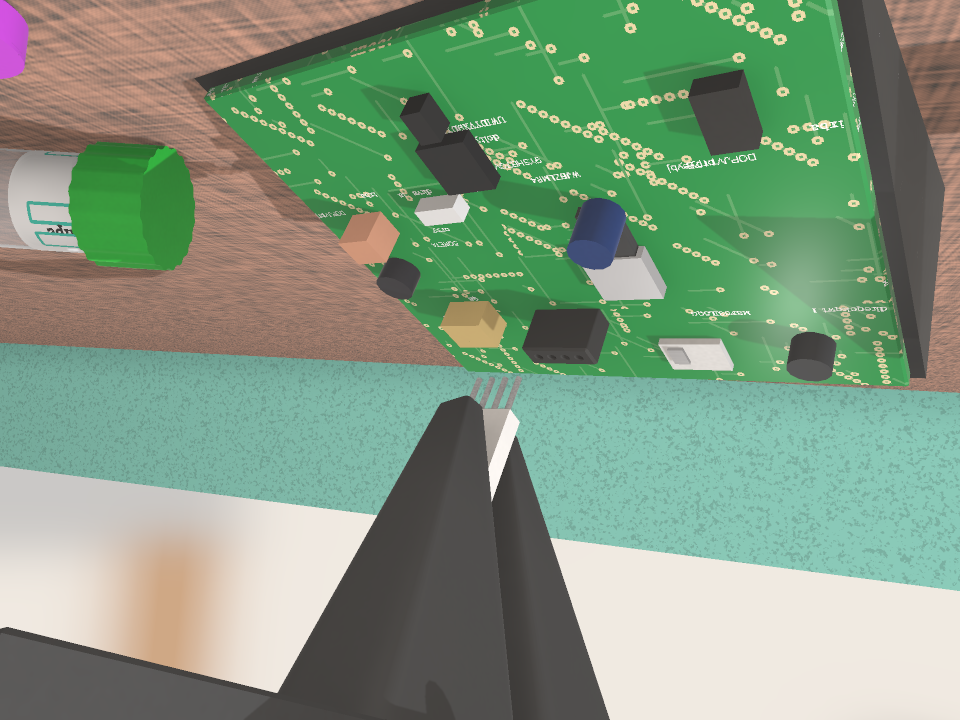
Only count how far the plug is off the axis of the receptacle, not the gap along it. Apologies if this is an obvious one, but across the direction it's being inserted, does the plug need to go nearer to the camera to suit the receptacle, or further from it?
nearer
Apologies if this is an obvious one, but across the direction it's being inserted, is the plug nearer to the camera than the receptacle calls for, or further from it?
further
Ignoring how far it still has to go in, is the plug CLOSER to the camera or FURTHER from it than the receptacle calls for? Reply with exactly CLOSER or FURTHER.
FURTHER
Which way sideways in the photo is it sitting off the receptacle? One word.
left
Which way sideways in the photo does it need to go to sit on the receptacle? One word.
right
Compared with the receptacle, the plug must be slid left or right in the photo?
Right
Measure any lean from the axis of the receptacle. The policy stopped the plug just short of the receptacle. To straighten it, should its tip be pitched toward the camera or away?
Its tip should be pitched toward the camera.
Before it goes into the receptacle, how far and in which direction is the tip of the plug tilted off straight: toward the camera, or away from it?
7.9° away from the camera
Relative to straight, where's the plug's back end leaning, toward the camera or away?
It's leaning toward the camera.
